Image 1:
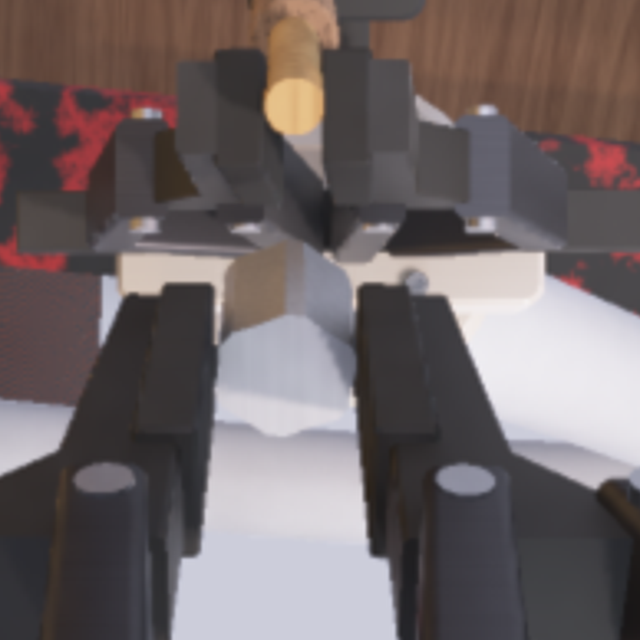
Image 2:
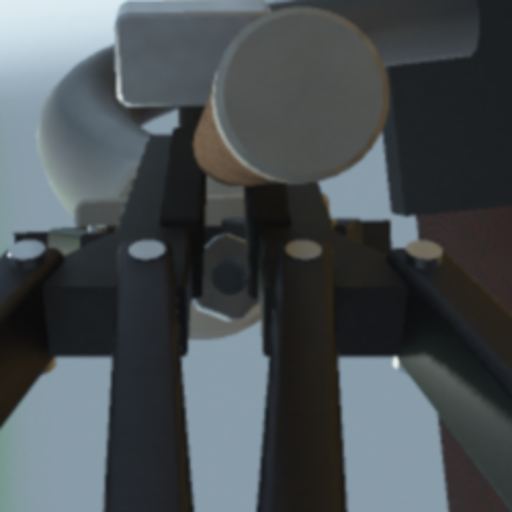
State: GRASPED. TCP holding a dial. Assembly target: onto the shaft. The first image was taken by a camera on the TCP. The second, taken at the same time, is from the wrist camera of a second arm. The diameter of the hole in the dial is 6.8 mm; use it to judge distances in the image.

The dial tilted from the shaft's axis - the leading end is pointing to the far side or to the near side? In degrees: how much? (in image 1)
near side, 8.8°

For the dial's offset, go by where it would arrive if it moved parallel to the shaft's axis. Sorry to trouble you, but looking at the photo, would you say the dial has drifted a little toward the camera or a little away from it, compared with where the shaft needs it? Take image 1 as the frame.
away
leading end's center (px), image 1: (285, 298)
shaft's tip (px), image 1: (294, 106)
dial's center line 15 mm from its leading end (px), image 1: (285, 371)
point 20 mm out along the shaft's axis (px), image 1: (295, 160)
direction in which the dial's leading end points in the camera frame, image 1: [-0.01, -0.56, 0.83]
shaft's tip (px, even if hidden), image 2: (221, 155)
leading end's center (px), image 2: (230, 276)
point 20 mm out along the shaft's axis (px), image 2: (216, 159)
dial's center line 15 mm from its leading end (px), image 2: (225, 280)
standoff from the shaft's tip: 1.3 mm
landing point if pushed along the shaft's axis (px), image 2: (230, 277)
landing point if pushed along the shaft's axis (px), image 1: (285, 293)

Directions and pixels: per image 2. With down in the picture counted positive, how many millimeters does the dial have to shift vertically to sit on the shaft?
-22.4 mm

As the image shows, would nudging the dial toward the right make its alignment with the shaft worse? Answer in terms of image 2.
Yes

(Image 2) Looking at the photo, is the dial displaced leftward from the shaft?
No
